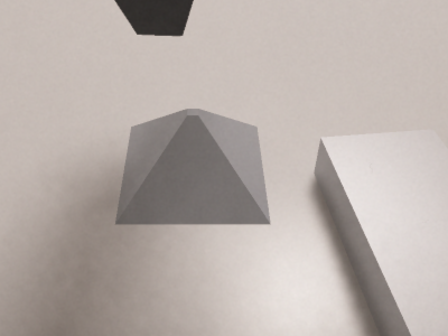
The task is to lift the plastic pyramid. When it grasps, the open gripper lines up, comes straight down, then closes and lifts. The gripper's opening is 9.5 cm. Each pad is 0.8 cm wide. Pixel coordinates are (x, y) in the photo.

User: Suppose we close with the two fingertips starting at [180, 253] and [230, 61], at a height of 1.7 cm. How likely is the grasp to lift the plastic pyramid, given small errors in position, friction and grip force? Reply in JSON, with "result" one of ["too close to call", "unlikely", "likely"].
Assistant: {"result": "unlikely"}
